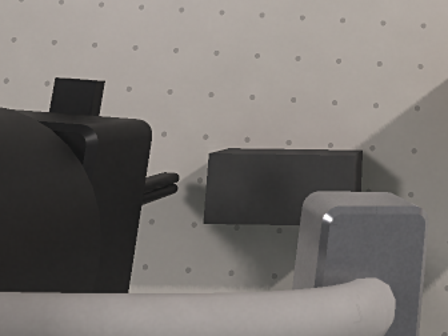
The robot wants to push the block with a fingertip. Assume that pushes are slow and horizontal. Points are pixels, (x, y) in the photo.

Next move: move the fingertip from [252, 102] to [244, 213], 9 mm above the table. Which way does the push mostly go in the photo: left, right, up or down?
down

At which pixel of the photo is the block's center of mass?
[287, 185]

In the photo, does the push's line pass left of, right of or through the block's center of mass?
Left of it

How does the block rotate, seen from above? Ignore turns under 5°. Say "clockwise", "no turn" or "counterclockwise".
counterclockwise
